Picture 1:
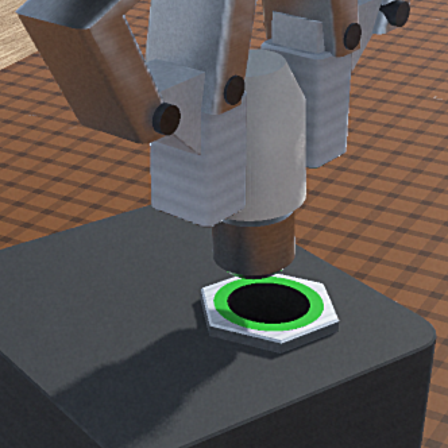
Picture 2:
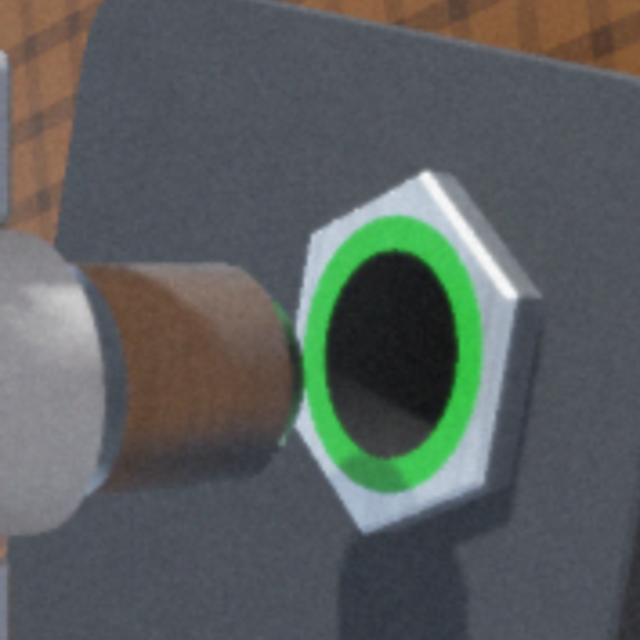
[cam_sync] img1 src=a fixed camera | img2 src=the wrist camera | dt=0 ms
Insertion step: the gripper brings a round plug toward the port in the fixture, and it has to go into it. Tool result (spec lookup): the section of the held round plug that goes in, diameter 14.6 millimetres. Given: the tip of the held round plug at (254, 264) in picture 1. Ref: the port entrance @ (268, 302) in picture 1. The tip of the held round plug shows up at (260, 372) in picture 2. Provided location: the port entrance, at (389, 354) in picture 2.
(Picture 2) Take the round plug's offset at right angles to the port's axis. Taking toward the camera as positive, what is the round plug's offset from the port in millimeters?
-2.5 mm
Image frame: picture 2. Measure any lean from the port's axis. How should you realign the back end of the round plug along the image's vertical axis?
Tilt it up
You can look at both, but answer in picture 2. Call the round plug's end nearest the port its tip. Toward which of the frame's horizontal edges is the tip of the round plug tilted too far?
Toward the top edge
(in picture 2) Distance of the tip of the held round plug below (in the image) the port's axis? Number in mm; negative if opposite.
1.6
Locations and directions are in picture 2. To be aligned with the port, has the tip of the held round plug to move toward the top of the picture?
Yes
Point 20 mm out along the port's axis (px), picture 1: (274, 203)
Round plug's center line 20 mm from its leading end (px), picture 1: (251, 164)
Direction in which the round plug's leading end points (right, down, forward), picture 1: [0.09, 0.85, 0.52]
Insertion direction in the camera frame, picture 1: [0.01, 0.87, 0.49]
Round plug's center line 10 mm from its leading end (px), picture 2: (96, 379)
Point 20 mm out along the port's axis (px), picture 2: (78, 339)
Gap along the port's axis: 7.5 mm
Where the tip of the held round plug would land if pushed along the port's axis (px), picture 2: (366, 375)
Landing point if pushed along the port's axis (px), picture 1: (252, 301)
